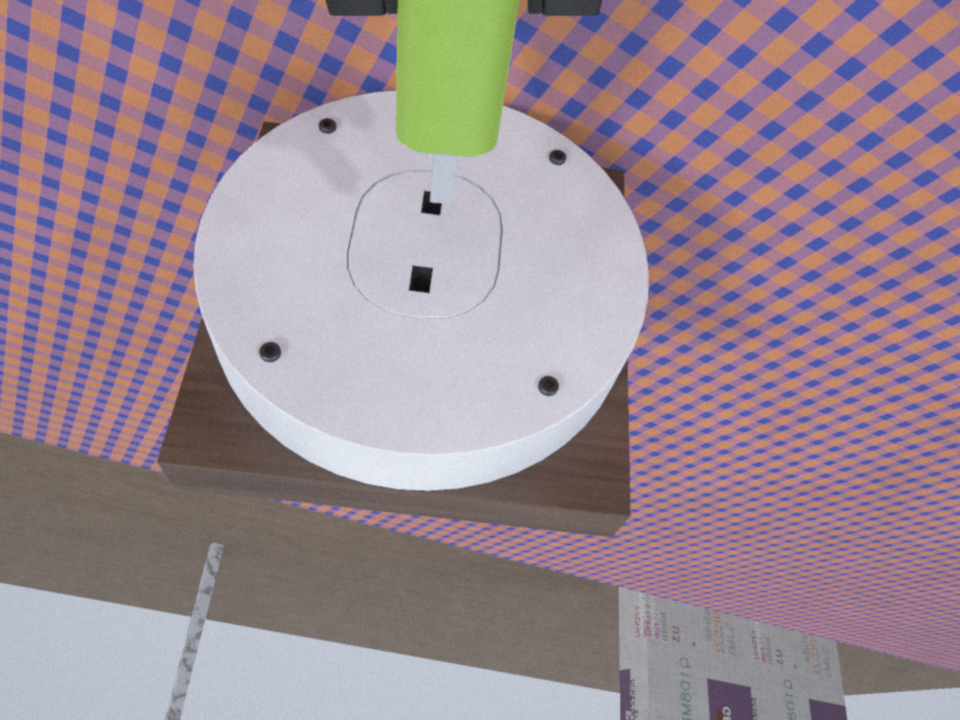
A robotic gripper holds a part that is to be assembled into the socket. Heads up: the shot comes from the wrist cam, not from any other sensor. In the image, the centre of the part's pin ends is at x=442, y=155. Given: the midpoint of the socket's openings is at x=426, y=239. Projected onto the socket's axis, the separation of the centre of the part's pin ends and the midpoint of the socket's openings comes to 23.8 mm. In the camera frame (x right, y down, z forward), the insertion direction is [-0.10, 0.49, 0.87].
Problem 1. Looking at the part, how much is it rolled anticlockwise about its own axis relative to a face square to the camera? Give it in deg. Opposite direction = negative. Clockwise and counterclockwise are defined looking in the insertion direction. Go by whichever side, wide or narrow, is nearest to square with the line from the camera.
2

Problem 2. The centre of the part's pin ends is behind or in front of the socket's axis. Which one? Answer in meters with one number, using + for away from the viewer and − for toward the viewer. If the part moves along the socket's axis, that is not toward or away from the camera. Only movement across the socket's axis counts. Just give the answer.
0.0028

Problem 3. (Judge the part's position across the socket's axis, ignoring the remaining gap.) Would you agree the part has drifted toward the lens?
No

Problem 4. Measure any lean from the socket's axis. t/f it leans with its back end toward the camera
false

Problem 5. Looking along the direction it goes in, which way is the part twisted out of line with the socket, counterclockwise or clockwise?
It's twisted 4° counterclockwise out of line.

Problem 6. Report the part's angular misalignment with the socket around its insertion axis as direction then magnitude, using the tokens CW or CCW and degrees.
CCW 4

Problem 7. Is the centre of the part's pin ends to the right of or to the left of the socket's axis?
Right

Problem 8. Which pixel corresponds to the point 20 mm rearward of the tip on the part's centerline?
x=449, y=67

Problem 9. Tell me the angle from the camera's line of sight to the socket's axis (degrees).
39

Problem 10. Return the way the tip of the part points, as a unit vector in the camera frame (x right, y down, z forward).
[-0.10, 0.57, 0.81]

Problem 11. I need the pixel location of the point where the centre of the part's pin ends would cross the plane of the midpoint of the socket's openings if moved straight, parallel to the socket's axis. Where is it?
x=435, y=231

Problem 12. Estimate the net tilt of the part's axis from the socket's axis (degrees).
6
